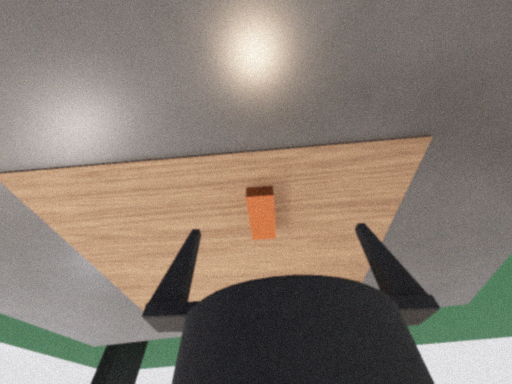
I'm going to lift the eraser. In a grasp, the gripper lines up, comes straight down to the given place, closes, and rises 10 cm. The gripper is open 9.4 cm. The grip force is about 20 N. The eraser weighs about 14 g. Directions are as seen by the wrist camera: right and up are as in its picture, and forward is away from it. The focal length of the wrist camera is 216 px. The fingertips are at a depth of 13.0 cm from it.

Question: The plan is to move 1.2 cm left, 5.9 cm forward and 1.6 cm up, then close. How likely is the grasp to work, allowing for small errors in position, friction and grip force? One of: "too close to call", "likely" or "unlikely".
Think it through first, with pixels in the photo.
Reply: Open fingertips: (204, 201) and (311, 197)
Their height above the table: 0.6 cm
Way in: clear.
The fingers overlap it by 0.7 cm from their tips.
Width at the pads: 2.3 cm
Once gripped, the pads press on it about 5° from head-on.
Weight: about 14 g
Center of mass: (261, 214), 1.9 cm horizontally from the middle of where it's gripped
The pads can hold that.
Answer: likely
